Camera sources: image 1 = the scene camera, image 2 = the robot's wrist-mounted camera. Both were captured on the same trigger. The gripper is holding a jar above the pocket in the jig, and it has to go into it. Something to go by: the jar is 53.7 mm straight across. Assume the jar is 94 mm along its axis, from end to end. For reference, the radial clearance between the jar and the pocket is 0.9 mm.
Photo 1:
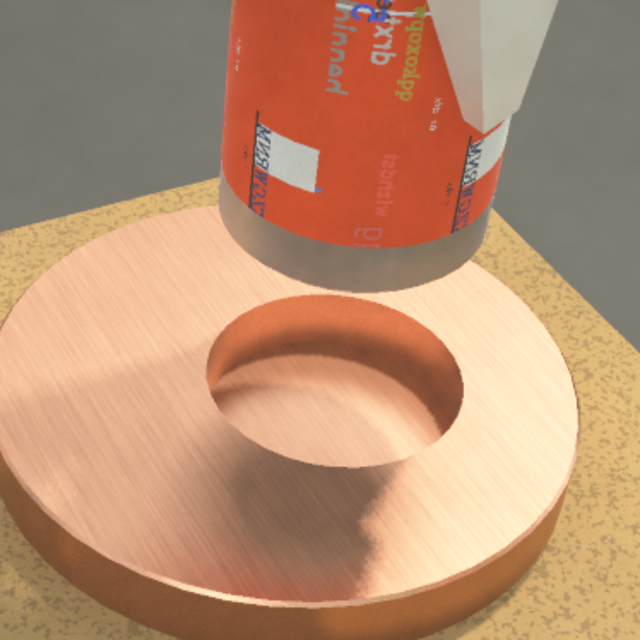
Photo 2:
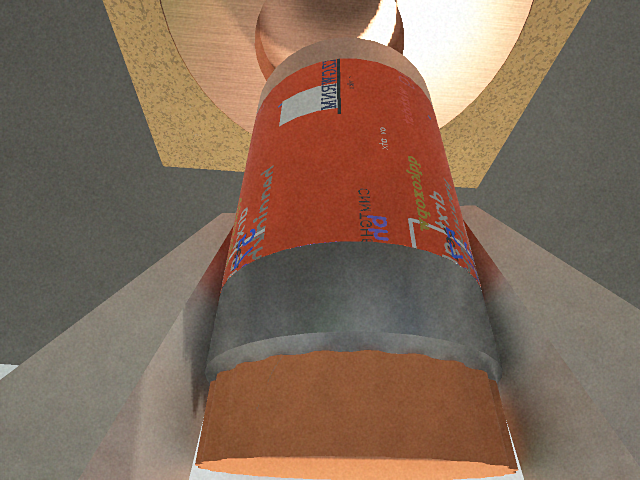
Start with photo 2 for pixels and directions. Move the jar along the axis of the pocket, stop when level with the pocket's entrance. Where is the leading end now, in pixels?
(341, 58)

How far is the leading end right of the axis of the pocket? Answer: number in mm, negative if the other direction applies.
5

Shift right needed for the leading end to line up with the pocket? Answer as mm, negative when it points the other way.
-5

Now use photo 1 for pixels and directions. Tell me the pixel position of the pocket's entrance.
(334, 375)

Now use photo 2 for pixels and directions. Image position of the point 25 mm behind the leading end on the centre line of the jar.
(344, 177)

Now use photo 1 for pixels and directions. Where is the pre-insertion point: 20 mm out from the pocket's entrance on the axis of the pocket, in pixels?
(344, 303)

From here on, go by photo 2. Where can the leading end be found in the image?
(343, 121)

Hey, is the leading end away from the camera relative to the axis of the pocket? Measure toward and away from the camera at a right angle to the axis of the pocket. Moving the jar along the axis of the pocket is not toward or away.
yes

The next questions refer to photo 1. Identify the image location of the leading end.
(351, 215)

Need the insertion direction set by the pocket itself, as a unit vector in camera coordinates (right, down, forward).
[-0.02, 0.73, 0.69]

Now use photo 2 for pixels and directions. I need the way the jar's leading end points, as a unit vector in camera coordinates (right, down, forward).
[0.02, -0.81, 0.58]

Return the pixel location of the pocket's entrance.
(329, 51)

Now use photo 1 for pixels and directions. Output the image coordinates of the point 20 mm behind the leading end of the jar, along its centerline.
(362, 131)

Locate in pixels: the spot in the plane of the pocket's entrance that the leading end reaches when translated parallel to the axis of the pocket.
(331, 359)

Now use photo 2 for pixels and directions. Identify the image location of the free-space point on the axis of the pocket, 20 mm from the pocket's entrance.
(328, 81)

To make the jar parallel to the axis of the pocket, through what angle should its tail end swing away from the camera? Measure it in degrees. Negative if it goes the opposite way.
0
